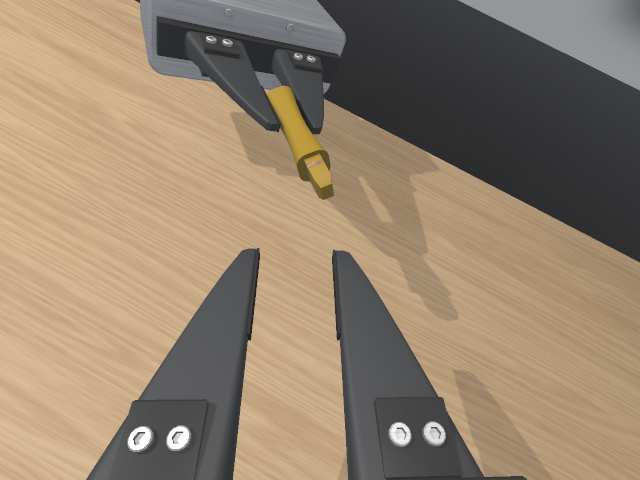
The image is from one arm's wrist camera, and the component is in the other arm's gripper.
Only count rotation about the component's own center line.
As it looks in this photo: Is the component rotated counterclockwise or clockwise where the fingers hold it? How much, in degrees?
29° counterclockwise

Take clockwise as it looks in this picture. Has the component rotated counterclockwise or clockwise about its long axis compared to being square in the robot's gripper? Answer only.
Counterclockwise

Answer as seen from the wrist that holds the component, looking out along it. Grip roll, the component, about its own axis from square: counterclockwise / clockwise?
Clockwise

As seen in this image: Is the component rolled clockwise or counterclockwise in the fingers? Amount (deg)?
29° counterclockwise
